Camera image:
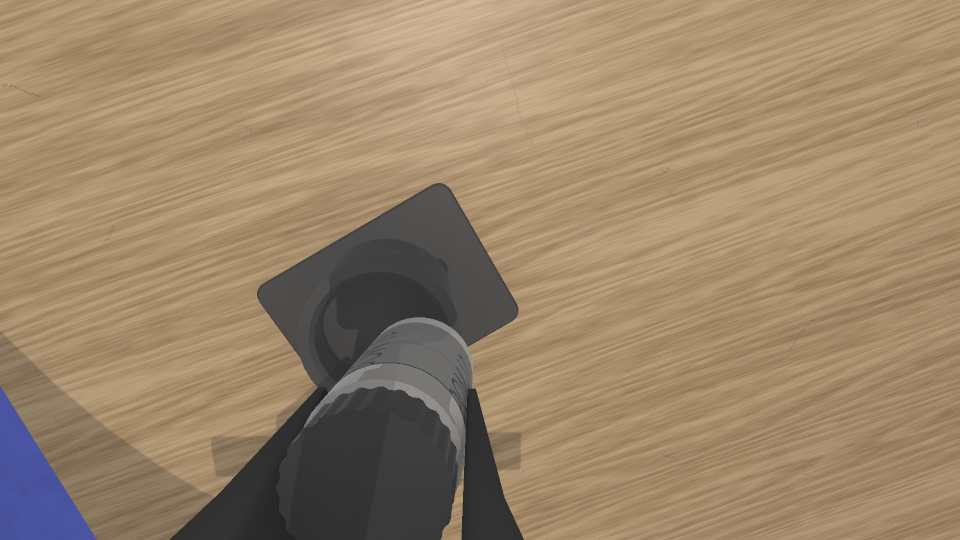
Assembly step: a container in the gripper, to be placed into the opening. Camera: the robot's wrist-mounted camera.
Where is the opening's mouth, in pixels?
(380, 339)
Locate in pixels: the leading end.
(420, 367)
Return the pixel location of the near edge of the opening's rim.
(386, 276)
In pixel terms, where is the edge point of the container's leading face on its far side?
(415, 412)
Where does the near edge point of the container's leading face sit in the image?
(426, 322)
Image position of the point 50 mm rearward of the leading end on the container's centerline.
(393, 428)
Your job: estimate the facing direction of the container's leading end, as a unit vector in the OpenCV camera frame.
[0.02, -0.12, 0.99]
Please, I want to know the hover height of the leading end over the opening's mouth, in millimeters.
7.8 mm
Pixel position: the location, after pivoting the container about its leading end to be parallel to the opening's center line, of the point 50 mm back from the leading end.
(420, 450)
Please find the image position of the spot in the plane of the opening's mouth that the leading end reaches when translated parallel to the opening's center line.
(420, 358)
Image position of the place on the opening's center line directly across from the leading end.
(378, 348)
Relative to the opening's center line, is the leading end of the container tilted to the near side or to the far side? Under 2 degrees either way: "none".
far side
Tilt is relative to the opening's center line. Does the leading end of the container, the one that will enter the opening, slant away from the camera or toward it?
away
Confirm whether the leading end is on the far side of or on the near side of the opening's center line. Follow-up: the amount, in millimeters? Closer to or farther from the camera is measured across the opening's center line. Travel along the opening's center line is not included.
far side, 6.0 mm
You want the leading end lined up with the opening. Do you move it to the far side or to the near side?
near side
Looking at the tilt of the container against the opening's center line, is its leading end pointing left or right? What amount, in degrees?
right, 8 degrees
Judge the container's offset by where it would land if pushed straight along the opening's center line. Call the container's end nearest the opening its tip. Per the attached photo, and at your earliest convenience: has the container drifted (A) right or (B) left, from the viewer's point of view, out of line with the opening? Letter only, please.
A
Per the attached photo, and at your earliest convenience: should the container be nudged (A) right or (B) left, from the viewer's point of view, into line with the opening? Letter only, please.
B
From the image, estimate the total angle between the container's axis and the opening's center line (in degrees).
10 degrees
